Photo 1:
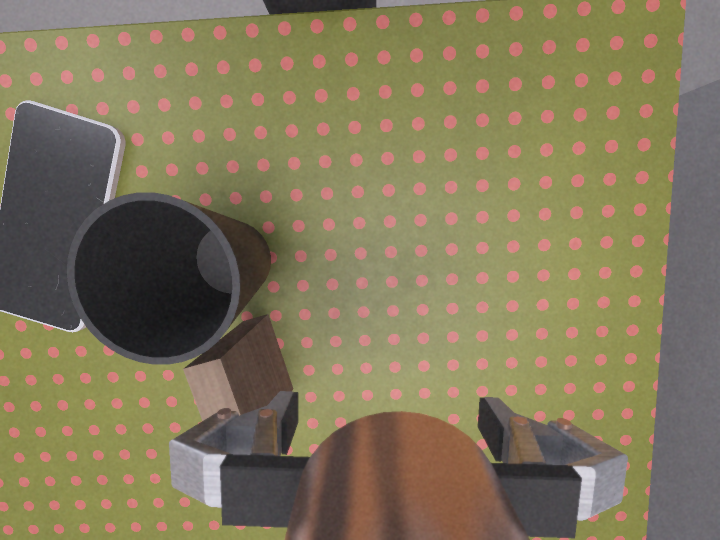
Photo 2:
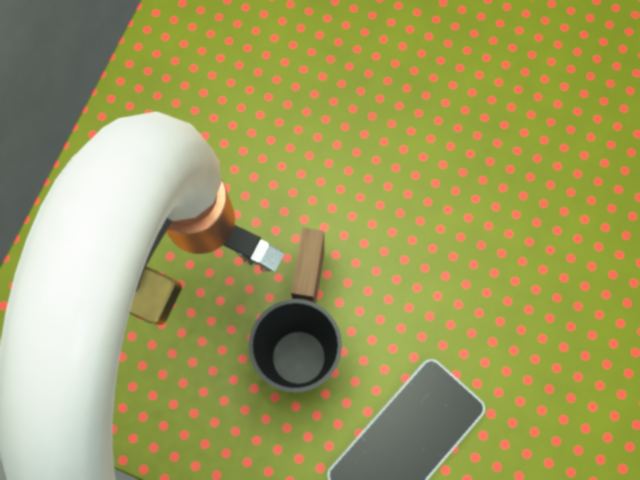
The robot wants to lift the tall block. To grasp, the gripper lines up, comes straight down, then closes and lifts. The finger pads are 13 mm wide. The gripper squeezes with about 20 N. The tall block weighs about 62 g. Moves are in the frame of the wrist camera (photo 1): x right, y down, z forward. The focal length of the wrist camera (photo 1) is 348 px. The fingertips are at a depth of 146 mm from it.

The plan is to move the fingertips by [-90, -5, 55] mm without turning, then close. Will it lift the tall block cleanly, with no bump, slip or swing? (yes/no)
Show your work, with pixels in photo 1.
Open fingertips: [161, 360] and [289, 363]
Their height above the table: 59 mm
Way in: clear.
The fingers overlap it by 26 mm from their tips.
Width at the pads: 24 mm
Once gripped, the pads press on it head-on.
Weight: about 62 g
Center of mass: [249, 380], 20 mm horizontally from the middle of where it's gripped
The pads can hold that.
Answer: yes

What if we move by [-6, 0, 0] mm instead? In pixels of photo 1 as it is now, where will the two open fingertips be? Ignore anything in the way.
[283, 406] and [463, 411]

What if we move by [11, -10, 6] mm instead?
[327, 377] and [499, 382]

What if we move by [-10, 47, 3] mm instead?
[276, 512] and [451, 519]

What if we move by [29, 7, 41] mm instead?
[365, 390] and [506, 394]

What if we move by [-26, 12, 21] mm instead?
[251, 414] and [408, 419]

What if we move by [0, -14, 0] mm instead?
[298, 372] and [478, 377]

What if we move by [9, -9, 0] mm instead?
[320, 384] and [500, 389]

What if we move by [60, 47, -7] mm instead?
[445, 531] and [635, 538]
